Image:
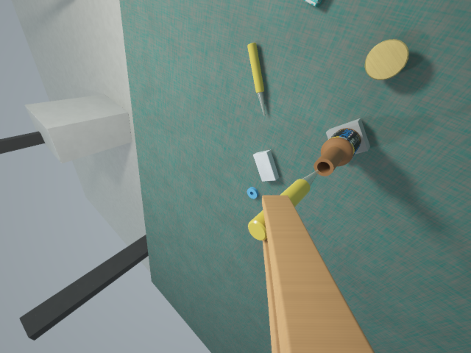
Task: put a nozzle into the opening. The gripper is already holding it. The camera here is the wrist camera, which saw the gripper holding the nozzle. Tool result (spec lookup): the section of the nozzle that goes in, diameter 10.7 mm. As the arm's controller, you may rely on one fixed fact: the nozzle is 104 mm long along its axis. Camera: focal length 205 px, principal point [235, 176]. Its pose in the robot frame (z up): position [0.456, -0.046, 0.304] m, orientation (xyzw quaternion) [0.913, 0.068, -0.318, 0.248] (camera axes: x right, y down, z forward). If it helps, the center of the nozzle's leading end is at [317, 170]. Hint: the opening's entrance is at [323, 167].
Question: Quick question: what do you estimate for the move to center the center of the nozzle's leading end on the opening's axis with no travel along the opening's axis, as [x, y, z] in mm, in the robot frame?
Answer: [0.0, -4.1, 0.0]

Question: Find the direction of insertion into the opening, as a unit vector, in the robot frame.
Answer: [0.00, 0.00, -1.00]

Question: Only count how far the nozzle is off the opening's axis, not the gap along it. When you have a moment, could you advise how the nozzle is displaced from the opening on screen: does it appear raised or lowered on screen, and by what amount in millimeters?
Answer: Raised, 4.1 mm

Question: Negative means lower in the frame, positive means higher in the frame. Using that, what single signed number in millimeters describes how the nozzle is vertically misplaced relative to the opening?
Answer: +4.1 mm

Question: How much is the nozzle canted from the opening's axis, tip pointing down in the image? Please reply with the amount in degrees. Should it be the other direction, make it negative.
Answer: 4

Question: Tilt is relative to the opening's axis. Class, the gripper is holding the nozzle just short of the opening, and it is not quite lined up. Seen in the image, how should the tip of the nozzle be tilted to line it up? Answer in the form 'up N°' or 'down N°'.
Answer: up 4°

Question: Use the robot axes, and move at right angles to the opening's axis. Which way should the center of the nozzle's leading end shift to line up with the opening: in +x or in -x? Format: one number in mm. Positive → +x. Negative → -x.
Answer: 0.0
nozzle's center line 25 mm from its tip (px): [307, 180]
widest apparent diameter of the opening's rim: 13 px
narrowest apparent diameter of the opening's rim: 11 px
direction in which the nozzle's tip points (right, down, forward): [0.62, -0.35, 0.70]
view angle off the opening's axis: 29°
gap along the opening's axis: 18.3 mm
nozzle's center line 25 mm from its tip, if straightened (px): [307, 182]
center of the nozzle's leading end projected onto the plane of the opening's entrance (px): [324, 163]
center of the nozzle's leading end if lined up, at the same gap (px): [317, 174]
